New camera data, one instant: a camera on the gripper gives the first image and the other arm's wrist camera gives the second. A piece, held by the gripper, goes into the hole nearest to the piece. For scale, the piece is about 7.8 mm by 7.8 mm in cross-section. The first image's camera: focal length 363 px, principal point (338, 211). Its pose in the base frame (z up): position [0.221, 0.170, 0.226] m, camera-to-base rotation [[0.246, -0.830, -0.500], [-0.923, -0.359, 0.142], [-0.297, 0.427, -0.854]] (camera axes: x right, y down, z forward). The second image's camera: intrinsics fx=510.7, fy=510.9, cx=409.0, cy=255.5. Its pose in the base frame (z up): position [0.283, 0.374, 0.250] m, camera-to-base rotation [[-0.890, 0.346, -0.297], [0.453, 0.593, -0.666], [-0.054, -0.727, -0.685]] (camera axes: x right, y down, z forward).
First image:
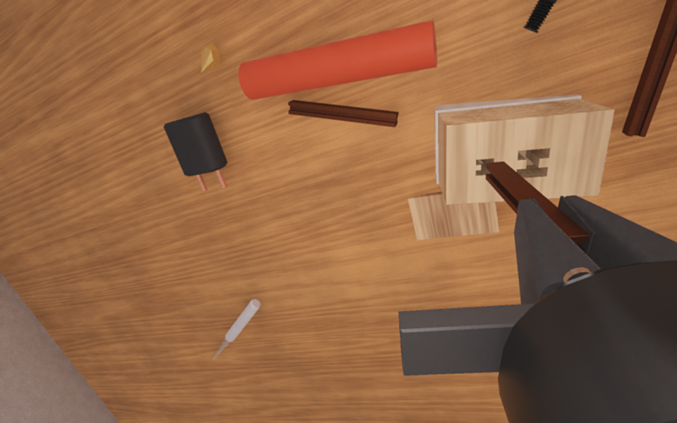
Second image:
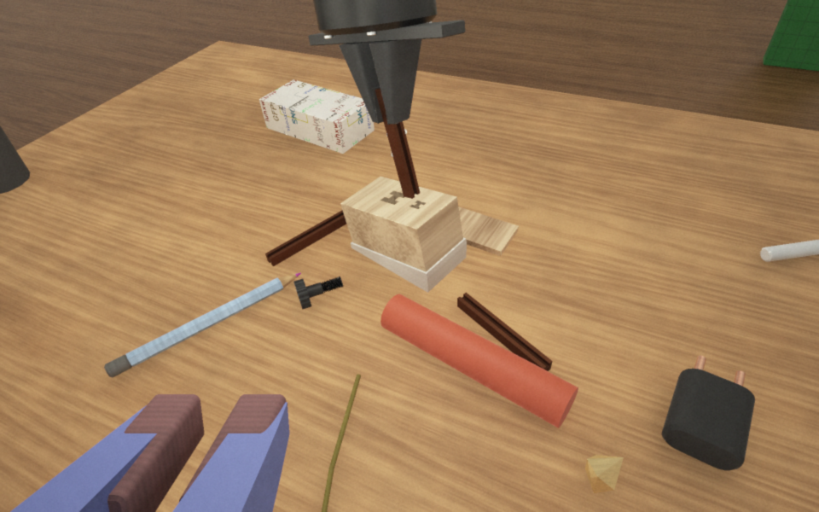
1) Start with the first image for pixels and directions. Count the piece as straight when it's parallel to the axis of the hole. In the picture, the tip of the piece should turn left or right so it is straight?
right
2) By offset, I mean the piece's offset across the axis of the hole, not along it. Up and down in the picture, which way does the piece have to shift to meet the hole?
Down
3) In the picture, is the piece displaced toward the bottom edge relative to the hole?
No
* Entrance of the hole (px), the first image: (484, 167)
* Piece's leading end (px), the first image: (494, 170)
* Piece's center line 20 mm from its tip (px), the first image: (510, 185)
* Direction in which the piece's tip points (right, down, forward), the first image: [0.07, -0.42, 0.90]
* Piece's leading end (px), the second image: (412, 195)
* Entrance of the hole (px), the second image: (417, 204)
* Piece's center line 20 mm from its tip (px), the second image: (404, 167)
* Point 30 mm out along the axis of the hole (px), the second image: (409, 163)
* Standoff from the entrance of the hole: 7 mm
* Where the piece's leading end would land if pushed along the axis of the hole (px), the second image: (414, 204)
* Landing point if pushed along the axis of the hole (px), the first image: (490, 165)
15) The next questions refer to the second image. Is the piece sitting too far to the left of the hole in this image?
Yes
